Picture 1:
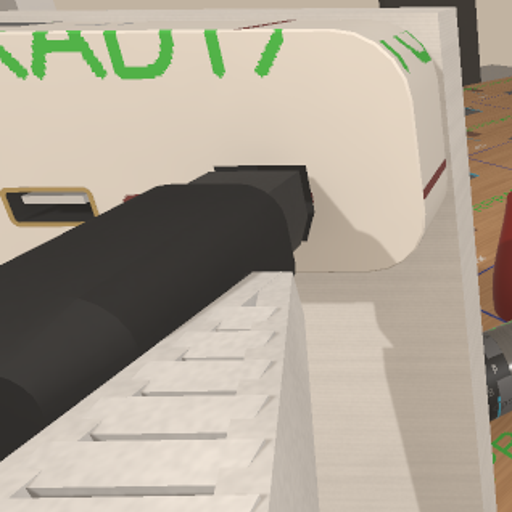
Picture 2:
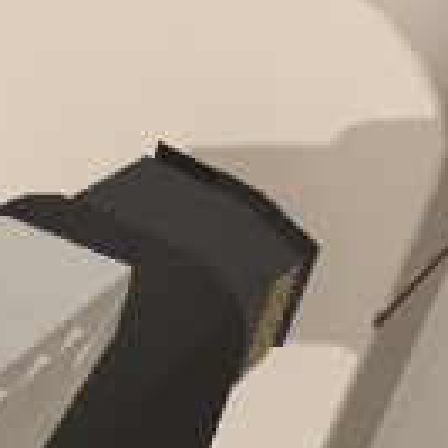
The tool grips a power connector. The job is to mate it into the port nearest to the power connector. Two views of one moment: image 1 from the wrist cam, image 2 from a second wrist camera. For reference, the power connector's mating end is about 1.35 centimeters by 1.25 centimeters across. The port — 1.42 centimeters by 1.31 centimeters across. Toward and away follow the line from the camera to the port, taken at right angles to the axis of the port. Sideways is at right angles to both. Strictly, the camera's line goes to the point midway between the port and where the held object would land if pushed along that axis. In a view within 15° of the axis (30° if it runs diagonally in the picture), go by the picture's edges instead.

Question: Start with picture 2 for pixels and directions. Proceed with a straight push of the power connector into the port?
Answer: Yes. It's lined up and straight, so slide it straight in.
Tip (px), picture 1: [263, 208]
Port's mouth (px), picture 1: [268, 204]
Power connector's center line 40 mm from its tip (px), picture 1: [26, 386]
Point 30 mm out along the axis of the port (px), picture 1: [125, 313]
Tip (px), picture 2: [207, 267]
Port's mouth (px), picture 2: [219, 259]
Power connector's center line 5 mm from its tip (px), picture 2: [165, 298]
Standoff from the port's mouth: 1.5 mm
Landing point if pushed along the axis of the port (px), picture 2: [219, 258]
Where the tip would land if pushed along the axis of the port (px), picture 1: [268, 204]
